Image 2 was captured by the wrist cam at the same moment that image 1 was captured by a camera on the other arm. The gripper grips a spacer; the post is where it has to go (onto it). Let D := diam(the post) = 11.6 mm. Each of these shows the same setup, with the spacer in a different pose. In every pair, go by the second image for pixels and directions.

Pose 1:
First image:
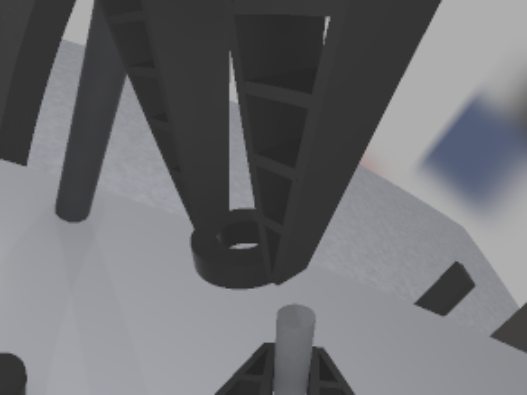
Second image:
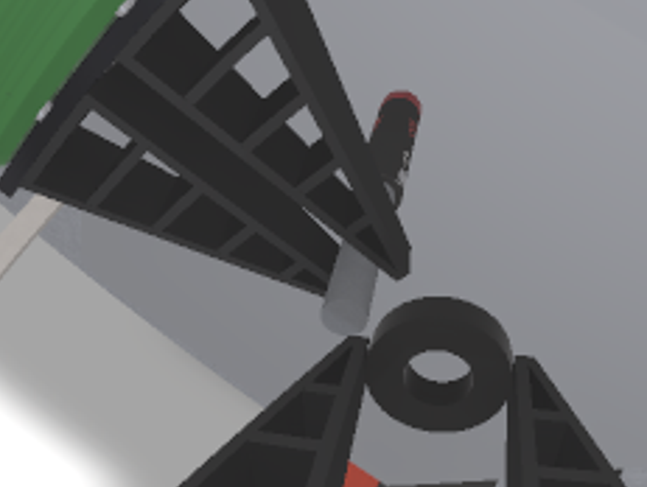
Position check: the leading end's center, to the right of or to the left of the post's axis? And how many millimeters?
Right, 23.9 mm
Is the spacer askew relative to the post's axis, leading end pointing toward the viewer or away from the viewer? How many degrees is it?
Away, 7°
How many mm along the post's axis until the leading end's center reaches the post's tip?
9.1 mm

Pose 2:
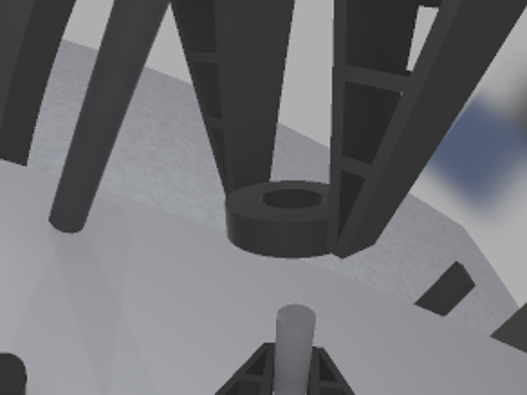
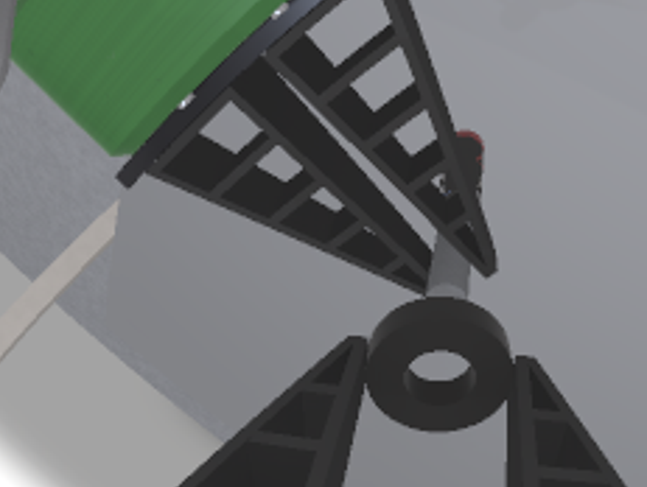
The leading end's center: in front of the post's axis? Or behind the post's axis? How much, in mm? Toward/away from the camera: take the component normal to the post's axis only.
In front, 4.3 mm
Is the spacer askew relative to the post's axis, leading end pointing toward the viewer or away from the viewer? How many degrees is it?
0°
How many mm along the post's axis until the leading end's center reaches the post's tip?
29.3 mm
